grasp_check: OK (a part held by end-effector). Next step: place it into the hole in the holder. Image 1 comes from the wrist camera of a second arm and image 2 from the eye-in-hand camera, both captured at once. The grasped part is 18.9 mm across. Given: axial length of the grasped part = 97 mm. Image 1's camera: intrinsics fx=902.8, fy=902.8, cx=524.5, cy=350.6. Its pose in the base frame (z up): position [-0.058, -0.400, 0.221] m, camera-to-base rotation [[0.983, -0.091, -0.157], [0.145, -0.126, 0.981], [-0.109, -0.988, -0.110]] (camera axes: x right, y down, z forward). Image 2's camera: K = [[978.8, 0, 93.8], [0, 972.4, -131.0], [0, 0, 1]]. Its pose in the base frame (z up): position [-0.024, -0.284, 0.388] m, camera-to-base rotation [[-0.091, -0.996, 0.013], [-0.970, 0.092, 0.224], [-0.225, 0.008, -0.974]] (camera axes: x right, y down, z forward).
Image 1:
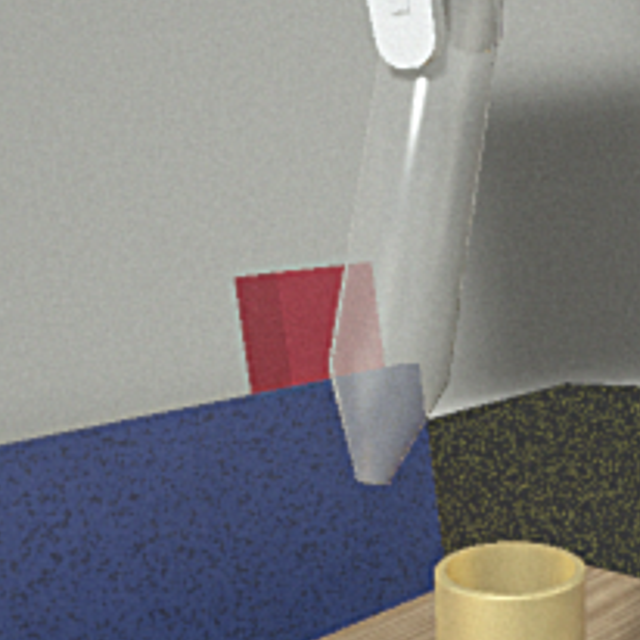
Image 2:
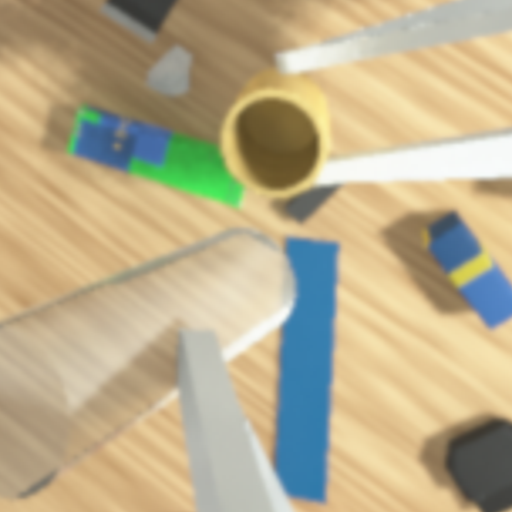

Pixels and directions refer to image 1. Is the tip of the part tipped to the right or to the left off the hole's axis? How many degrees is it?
10 degrees left

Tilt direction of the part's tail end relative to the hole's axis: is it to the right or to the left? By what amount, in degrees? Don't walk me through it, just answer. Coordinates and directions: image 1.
10 degrees right

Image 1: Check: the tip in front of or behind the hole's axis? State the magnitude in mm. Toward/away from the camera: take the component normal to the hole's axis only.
6.0 mm behind

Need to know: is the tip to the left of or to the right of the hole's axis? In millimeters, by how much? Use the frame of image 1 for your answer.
20.9 mm left

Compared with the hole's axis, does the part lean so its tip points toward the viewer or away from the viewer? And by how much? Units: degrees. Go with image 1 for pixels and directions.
14 degrees toward

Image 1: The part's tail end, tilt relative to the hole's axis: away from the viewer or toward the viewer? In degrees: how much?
14 degrees away
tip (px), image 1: [372, 483]
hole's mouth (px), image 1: [510, 567]
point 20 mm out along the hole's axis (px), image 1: [508, 439]
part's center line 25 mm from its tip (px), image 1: [396, 325]
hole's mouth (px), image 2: [273, 143]
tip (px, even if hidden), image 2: [276, 263]
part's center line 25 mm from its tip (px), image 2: [229, 288]
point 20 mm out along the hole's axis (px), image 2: [268, 161]
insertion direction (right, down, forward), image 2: [0.23, 0.09, 0.97]
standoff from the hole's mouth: 12.3 mm
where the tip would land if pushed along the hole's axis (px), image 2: [279, 246]
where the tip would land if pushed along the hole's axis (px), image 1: [375, 559]
